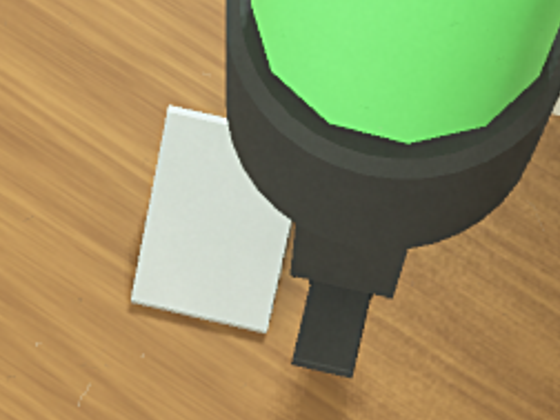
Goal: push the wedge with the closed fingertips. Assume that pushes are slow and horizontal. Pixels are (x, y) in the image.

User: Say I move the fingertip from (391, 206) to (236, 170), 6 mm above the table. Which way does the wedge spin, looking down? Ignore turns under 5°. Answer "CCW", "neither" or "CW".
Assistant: CCW
